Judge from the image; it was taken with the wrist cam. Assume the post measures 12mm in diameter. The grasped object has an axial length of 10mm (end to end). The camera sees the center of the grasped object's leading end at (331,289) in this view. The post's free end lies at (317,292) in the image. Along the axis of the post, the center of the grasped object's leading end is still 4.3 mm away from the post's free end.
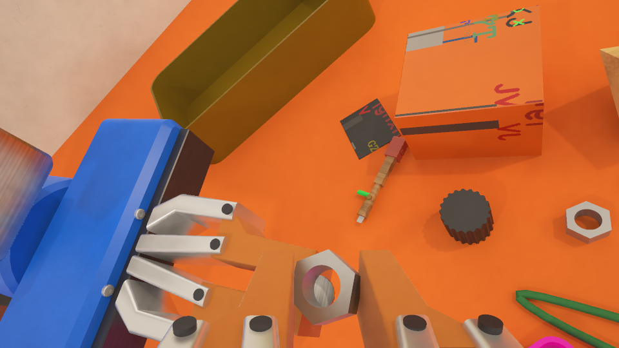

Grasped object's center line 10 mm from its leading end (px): (321,286)
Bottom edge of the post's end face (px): (317,311)
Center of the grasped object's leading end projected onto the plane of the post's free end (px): (330,289)
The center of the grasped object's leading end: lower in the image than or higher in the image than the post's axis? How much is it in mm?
Higher, 1 mm
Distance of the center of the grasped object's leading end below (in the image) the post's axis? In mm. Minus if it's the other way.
-1
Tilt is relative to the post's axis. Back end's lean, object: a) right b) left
b
